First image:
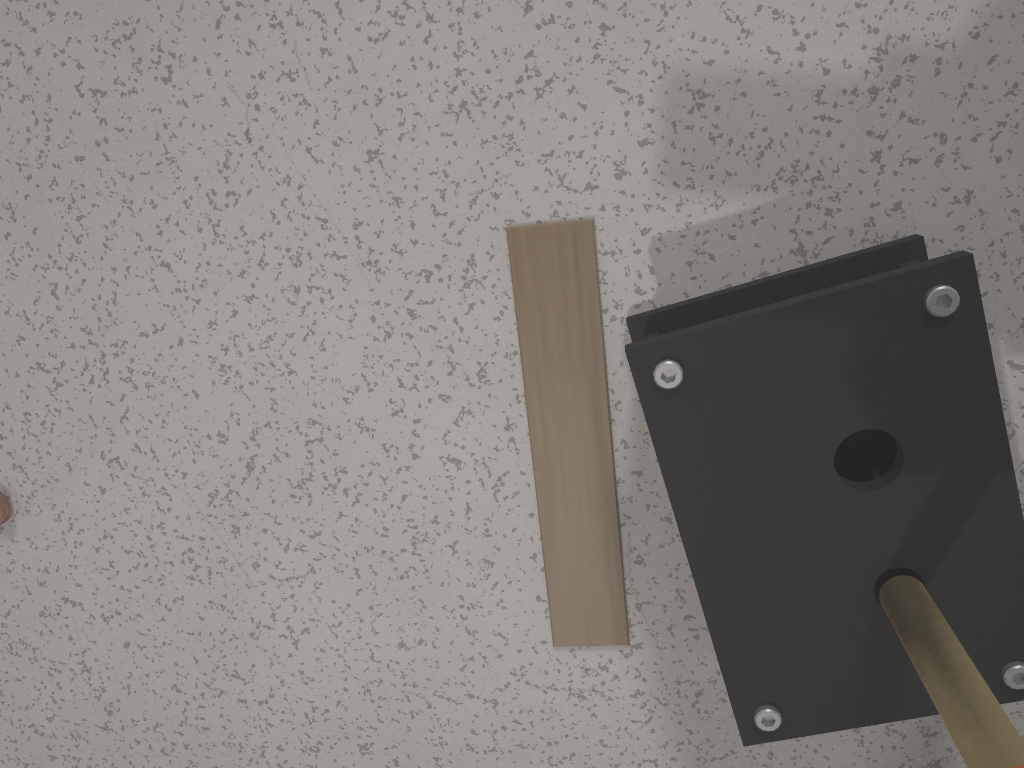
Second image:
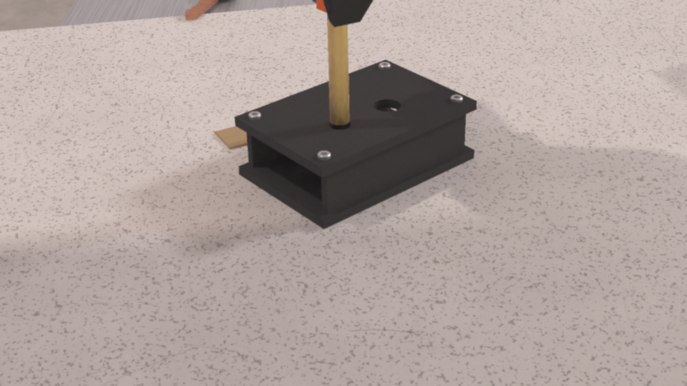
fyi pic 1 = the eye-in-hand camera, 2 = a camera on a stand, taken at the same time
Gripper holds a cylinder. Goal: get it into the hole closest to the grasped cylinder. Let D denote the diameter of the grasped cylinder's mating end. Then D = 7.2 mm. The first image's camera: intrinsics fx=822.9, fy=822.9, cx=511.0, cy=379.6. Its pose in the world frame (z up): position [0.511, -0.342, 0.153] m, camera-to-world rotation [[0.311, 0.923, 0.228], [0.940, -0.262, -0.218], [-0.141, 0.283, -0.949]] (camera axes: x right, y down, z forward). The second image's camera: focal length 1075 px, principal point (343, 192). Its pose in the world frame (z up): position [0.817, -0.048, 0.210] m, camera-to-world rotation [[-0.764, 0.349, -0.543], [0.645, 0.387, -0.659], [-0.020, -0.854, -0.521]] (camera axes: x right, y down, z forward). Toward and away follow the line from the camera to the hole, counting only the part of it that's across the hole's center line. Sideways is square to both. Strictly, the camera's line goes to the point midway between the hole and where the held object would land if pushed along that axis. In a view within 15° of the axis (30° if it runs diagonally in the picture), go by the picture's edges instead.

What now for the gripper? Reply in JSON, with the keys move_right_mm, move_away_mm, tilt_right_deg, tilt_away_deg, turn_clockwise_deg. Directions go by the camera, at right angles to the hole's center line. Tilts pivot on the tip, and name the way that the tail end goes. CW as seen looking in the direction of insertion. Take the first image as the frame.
{"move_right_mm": 0.0, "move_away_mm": -0.1, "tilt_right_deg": 0, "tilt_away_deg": 0, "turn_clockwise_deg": 0}
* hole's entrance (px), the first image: (899, 589)
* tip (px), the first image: (902, 595)
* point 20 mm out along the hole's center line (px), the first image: (942, 663)
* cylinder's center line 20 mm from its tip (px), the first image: (946, 671)
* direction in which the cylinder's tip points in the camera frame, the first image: [0.14, -0.28, 0.95]
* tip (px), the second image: (339, 120)
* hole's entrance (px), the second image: (339, 124)
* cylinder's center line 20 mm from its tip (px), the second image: (338, 71)
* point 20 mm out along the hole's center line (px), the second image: (338, 75)
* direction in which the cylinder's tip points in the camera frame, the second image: [0.02, 0.85, 0.52]
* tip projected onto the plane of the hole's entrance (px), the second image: (339, 124)
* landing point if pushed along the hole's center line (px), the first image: (899, 589)
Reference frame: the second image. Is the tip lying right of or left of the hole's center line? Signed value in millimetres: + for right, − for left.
0.0
